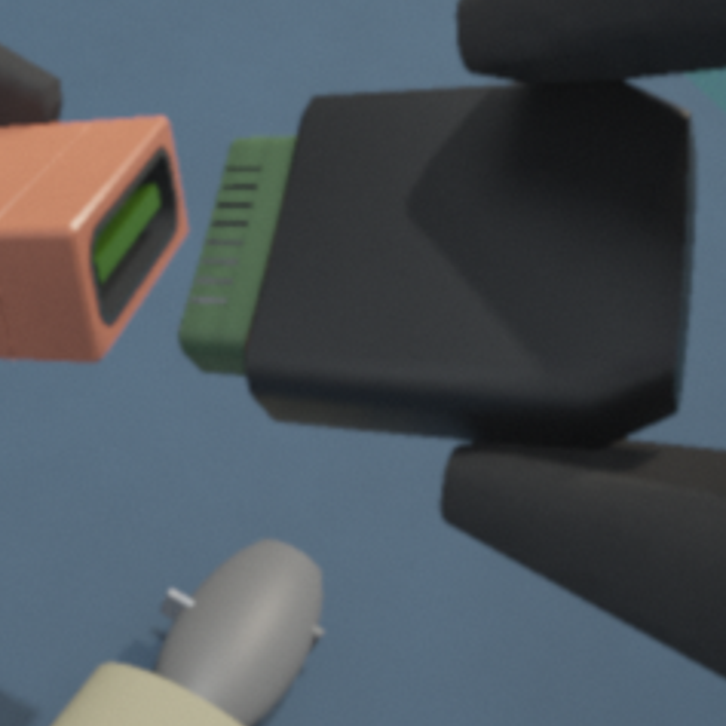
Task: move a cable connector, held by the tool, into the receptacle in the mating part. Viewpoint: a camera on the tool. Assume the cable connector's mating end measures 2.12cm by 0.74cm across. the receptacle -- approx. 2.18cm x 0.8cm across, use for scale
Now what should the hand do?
Swing the cable connector's tail end 2° toward the top of the picture and 10° to the far side, pivoting on its leading end. Turn it 35° clockwise, as seen from its tail end. Shift the cable connector 2.2 mm toward the top of the picture and 4.3 mm to the far side. Then guide it straight in.
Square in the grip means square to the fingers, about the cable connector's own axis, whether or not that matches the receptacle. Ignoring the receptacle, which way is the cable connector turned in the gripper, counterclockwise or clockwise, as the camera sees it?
It's turned clockwise in the gripper.
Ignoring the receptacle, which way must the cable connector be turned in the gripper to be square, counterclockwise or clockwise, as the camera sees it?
It must be turned counterclockwise in the gripper.
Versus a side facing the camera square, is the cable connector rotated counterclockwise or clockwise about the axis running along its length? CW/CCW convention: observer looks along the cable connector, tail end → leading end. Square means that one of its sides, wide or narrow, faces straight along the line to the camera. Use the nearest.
Clockwise
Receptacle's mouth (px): x=138, y=231
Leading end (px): x=221, y=253
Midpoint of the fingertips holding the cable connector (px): x=508, y=259
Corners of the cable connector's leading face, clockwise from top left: x=232, y=129, x=262, y=171, x=206, y=379, x=172, y=345
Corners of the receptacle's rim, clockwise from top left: x=165, y=148, x=178, y=220, x=105, y=324, x=89, y=244
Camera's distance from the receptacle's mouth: 11.3 cm
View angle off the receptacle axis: 68°
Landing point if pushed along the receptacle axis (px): x=121, y=254
